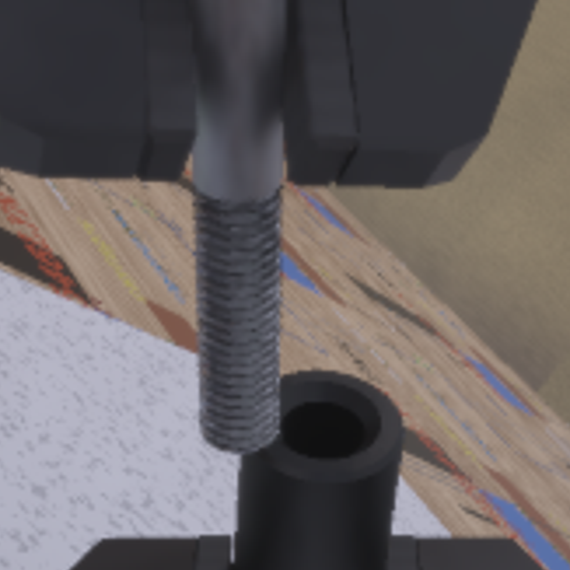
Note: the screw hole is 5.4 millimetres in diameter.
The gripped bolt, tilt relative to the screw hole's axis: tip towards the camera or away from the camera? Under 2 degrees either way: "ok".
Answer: ok
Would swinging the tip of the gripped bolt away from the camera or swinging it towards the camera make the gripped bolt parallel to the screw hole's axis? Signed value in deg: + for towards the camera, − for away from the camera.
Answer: 1
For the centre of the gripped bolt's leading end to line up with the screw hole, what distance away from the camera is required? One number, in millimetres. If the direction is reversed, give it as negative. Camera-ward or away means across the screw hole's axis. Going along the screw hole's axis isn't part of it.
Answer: 2.5
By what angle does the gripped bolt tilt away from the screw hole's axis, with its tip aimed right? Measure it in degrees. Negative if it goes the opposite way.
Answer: 3
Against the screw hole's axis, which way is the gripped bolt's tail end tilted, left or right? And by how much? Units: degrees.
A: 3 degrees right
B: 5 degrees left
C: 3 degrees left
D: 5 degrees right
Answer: C
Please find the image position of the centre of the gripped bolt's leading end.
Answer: (239, 427)
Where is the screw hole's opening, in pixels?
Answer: (323, 418)
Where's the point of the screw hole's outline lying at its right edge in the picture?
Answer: (366, 422)
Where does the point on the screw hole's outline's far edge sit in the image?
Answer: (324, 390)
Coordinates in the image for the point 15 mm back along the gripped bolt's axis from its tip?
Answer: (237, 224)
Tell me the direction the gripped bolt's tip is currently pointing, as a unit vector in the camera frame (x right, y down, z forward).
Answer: [-0.02, 0.85, 0.52]
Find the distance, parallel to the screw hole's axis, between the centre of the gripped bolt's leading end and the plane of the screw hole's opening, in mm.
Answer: 1.0 mm
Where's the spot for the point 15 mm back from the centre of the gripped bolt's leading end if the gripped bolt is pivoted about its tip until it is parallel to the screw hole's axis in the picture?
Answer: (251, 221)
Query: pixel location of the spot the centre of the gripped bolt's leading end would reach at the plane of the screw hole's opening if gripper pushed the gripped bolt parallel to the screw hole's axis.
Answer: (238, 440)
